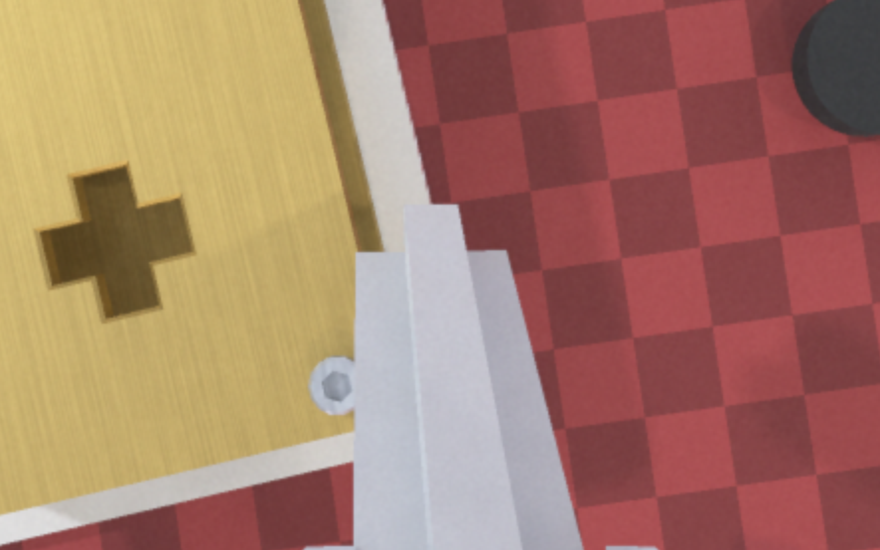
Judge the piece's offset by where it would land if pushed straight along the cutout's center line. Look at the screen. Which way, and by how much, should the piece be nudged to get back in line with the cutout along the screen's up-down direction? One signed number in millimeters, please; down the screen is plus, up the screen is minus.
-3 mm

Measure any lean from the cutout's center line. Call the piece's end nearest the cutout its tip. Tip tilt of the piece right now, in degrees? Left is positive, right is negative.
+6°

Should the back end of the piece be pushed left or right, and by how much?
Left, 6°

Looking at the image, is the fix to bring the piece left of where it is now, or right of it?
The fix is to bring it left.

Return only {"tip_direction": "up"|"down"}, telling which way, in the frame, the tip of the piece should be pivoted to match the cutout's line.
{"tip_direction": "down"}

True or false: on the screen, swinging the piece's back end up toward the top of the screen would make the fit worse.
False

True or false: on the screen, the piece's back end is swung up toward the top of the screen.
False

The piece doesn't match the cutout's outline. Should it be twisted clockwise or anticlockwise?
anticlockwise
